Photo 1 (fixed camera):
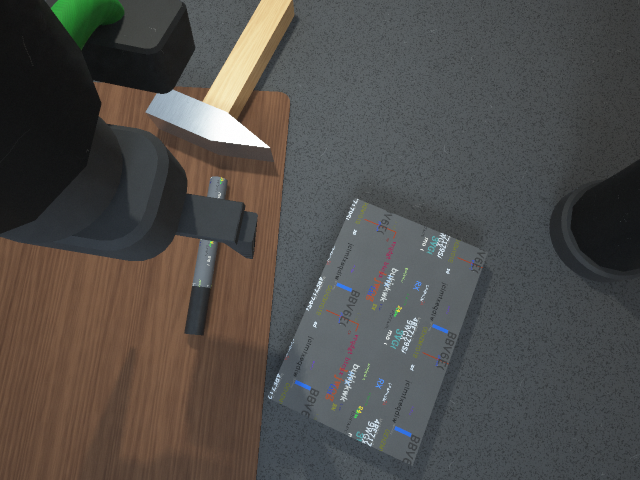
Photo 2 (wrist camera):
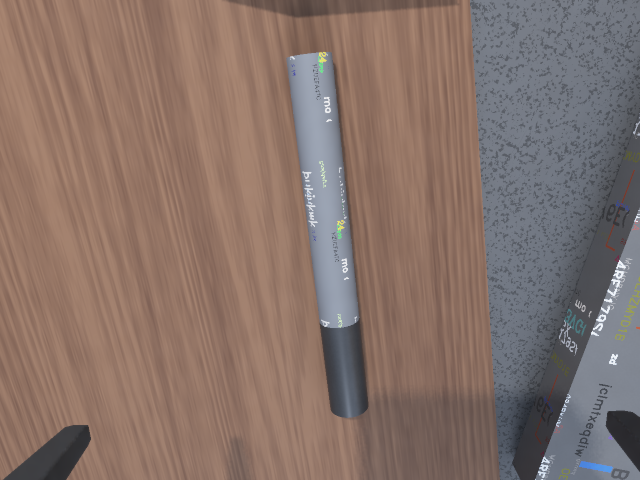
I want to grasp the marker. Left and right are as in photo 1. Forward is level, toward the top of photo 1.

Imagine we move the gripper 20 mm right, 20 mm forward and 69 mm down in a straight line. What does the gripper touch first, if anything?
Nothing
